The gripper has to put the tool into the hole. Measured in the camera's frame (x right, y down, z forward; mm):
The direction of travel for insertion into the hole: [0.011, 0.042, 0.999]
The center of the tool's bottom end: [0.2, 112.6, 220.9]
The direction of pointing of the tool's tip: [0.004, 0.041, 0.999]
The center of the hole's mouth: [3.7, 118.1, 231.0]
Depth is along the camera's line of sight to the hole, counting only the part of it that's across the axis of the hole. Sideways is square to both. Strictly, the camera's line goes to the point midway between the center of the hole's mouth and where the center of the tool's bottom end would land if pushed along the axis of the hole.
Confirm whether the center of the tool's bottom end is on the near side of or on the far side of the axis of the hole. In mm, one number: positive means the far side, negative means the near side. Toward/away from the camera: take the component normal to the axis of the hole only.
-5.0
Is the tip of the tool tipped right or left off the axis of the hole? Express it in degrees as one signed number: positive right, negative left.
-0.4
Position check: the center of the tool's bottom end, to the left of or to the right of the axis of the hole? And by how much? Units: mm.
Left, 3.3 mm
